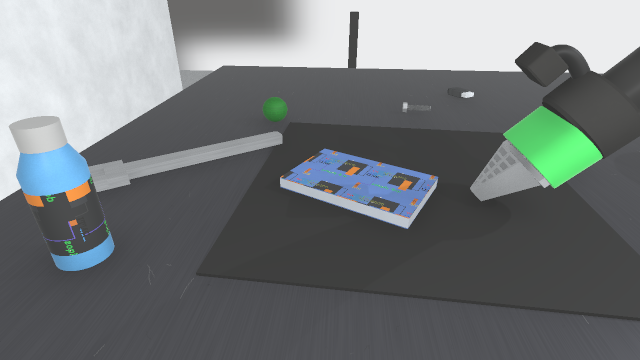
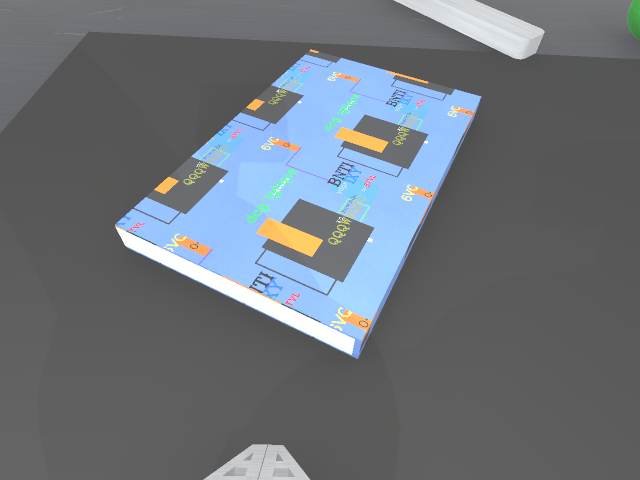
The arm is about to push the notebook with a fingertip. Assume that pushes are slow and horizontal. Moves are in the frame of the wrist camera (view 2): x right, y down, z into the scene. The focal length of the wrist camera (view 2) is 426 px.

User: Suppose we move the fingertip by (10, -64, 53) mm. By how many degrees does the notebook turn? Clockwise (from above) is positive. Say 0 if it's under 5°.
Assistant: 0
